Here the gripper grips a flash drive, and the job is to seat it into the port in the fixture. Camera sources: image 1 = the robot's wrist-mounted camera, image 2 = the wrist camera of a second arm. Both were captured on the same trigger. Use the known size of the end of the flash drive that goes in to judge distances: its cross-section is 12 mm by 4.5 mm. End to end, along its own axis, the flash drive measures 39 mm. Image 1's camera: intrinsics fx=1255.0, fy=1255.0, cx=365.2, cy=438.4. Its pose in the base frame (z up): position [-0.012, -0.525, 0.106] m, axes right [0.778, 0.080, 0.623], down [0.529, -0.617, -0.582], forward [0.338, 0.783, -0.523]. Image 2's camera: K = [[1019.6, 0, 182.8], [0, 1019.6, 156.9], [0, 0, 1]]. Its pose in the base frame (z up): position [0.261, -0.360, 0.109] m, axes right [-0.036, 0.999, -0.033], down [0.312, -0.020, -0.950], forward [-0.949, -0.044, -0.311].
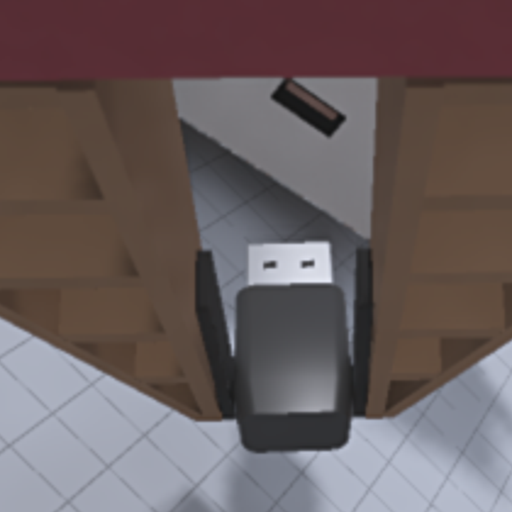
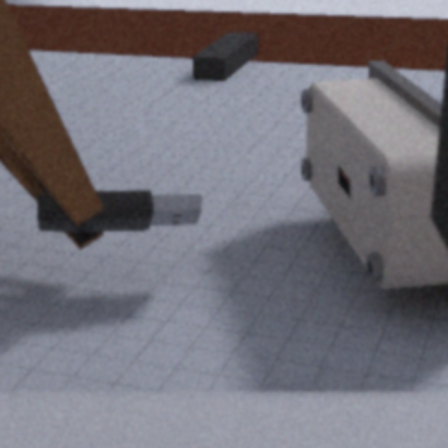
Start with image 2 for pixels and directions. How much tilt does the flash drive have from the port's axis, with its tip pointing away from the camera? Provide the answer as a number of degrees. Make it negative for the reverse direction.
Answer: 0.9
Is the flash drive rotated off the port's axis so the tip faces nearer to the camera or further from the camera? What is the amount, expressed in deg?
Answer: further, 0.9°
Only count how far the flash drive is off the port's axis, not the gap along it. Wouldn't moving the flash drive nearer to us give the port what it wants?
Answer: Yes
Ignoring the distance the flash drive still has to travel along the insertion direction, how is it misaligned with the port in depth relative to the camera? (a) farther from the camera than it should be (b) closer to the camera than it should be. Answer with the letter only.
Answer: a
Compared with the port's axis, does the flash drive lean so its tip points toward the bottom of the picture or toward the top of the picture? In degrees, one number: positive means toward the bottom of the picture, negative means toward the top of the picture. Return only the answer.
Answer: 2.9
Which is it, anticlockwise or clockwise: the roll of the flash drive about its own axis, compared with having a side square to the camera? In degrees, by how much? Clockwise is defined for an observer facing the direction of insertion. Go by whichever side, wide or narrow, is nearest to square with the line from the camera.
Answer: anticlockwise, 17.2°
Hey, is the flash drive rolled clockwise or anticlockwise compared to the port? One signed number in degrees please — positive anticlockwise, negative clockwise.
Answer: 38.0
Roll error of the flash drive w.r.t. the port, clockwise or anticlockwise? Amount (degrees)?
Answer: anticlockwise, 38.0°
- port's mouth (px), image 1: (308, 107)
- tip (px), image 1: (288, 256)
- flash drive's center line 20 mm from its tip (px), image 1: (291, 338)
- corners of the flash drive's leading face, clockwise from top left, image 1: (246, 243), (330, 241), (330, 267), (248, 270)
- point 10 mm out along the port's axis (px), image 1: (308, 138)
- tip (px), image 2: (199, 209)
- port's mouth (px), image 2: (343, 181)
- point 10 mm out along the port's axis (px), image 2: (304, 184)
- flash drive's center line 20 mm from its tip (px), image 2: (117, 211)
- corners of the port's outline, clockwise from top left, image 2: (337, 164), (350, 180), (350, 199), (337, 182)
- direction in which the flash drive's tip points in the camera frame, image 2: [0.99, -0.01, 0.11]
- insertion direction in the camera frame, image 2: [0.99, -0.07, 0.09]
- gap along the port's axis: 36.4 mm
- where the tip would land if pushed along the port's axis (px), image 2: (343, 199)
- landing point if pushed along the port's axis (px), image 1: (291, 128)
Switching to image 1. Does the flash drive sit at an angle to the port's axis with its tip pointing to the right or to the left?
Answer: left
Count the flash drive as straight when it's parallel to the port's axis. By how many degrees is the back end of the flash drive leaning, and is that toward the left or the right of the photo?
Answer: 1.7°, toward the right.
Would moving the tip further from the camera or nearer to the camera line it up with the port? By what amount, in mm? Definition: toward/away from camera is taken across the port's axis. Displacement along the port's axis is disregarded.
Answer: nearer, 3.9 mm
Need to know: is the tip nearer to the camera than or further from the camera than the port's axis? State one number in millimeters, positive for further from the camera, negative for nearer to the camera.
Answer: 3.9
